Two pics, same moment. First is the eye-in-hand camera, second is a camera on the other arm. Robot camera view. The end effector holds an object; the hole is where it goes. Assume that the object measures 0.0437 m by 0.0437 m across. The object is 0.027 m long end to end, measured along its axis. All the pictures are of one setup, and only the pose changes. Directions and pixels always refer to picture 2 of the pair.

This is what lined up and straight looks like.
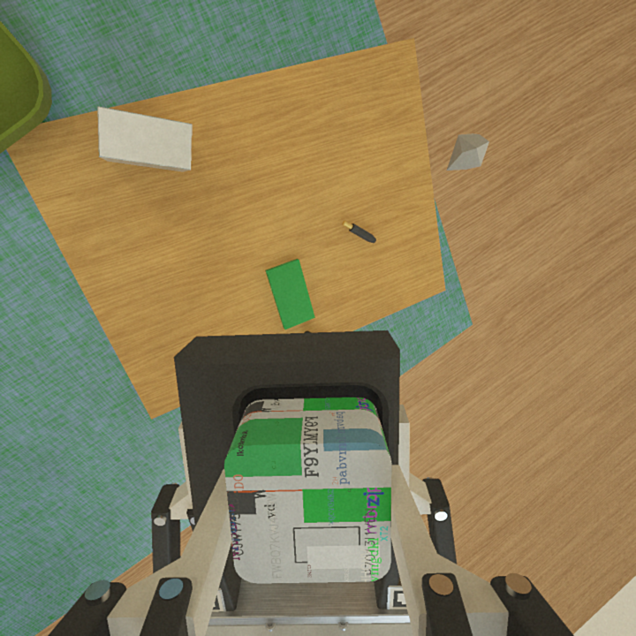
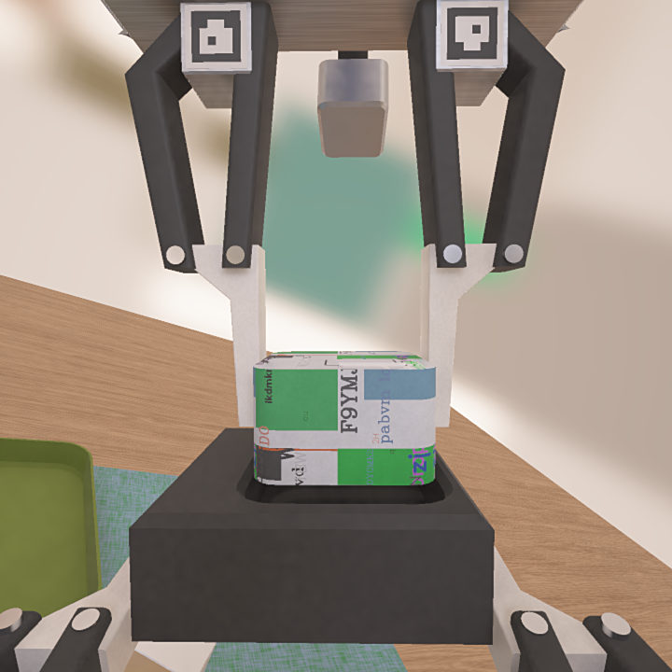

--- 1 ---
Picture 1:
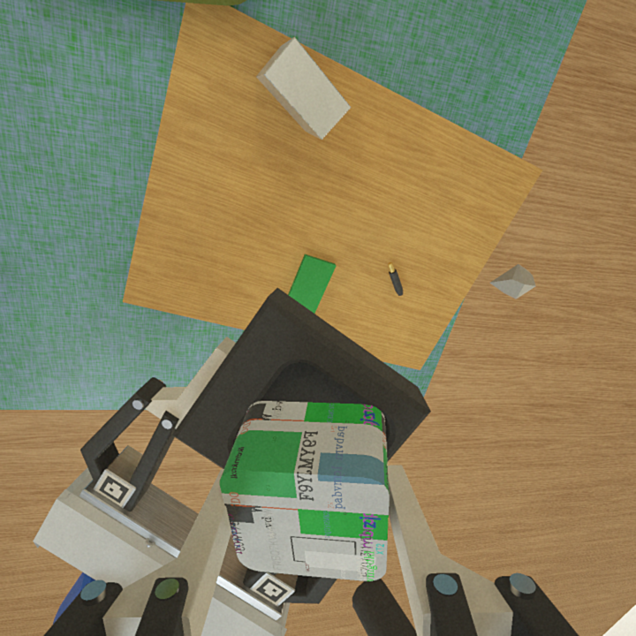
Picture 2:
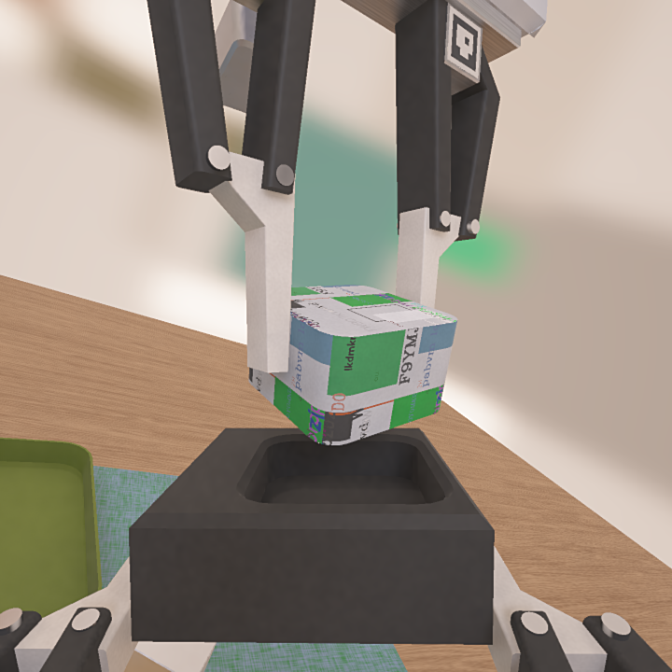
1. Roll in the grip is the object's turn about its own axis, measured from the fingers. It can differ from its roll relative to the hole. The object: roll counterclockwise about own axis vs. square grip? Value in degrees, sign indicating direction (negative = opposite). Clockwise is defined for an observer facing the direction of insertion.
1
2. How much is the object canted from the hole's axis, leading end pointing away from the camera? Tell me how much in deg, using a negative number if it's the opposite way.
15
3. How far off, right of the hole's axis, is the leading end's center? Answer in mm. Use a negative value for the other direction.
-0.3
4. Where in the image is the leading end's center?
[342, 392]
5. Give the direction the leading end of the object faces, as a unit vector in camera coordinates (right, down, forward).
[-0.10, 0.95, 0.31]

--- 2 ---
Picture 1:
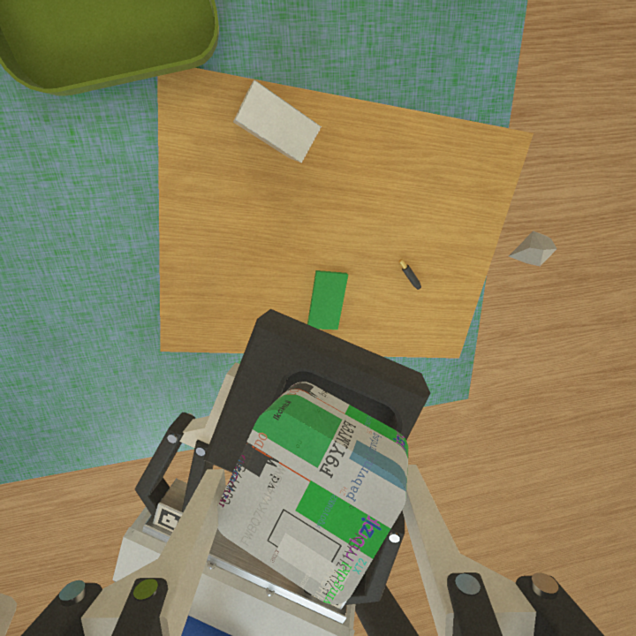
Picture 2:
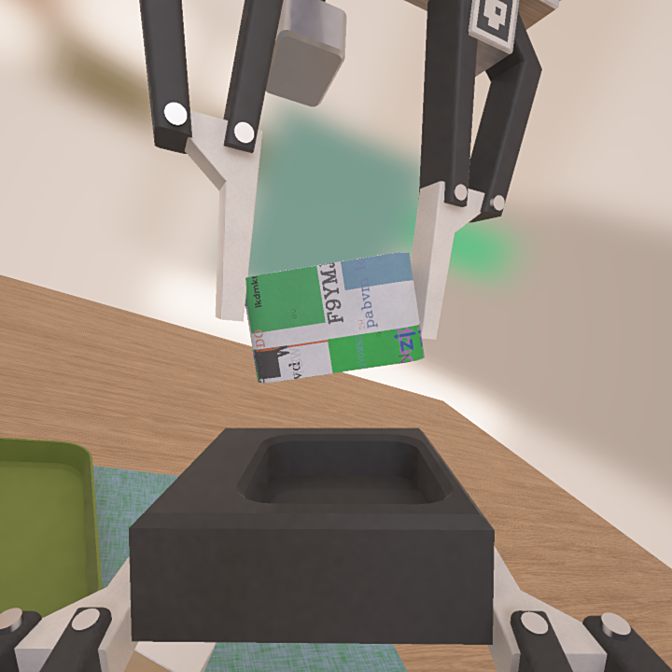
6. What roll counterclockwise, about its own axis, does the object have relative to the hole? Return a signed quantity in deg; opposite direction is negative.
-2
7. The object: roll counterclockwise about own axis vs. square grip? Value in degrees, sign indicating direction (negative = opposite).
-27
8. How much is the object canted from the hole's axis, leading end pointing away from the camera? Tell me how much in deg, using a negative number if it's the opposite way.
0
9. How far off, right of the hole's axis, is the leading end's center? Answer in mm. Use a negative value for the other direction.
-0.3
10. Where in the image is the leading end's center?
[342, 361]
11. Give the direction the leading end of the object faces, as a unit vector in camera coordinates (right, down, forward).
[0.15, 0.99, 0.04]

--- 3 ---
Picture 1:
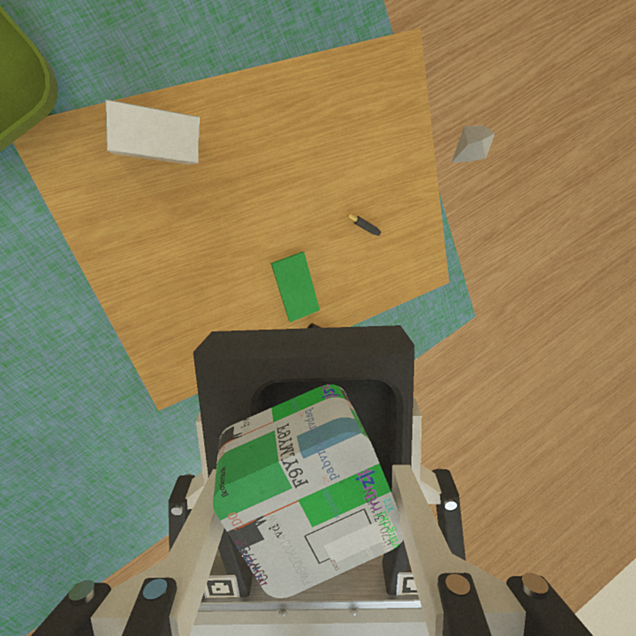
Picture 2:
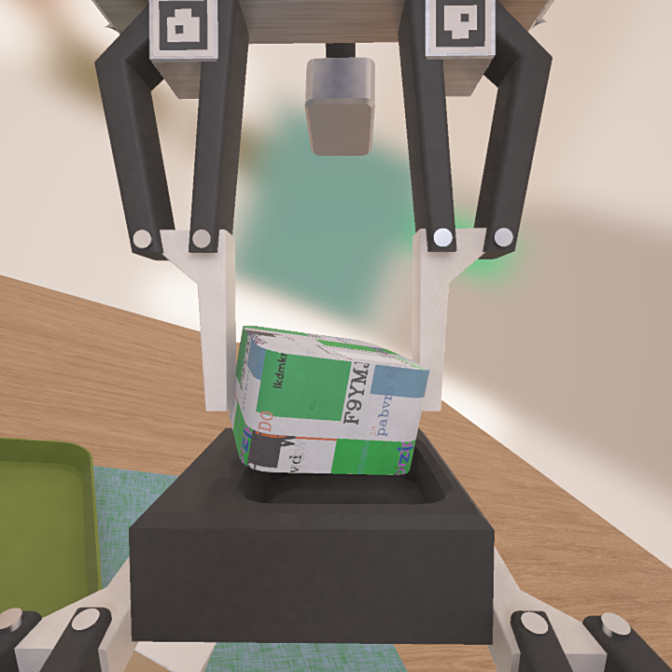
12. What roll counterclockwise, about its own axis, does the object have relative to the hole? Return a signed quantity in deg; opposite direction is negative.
19
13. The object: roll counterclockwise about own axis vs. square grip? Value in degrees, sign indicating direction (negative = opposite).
19
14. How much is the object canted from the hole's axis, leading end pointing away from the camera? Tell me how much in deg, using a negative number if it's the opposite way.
3
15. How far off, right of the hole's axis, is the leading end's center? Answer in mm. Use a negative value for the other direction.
-8.8
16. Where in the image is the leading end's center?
[312, 437]
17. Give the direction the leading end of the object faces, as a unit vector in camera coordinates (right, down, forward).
[-0.18, 0.98, 0.10]
